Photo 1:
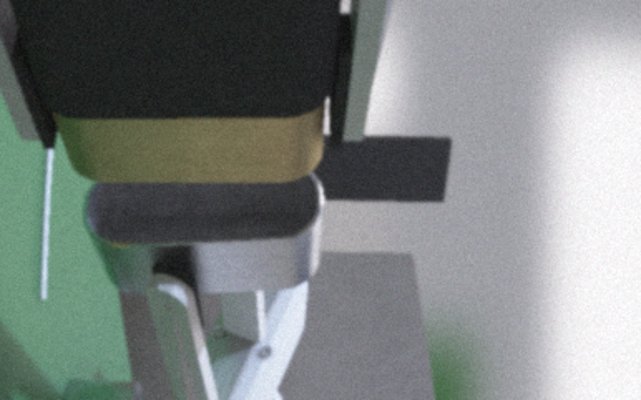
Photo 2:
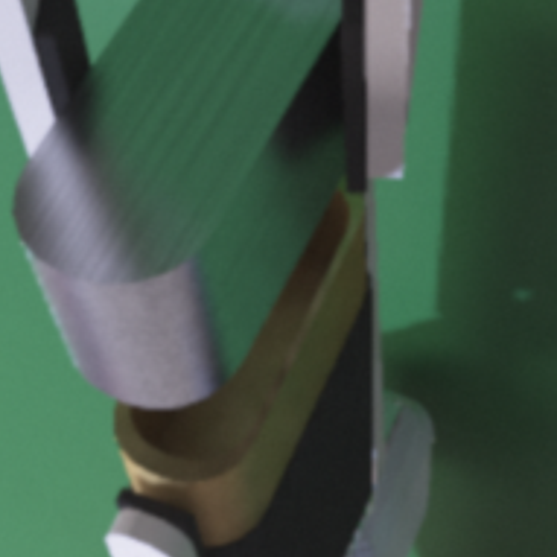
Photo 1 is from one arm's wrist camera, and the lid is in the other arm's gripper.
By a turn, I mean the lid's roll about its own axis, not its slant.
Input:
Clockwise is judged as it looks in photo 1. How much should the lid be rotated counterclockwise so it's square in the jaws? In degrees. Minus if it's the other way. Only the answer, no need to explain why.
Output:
-25
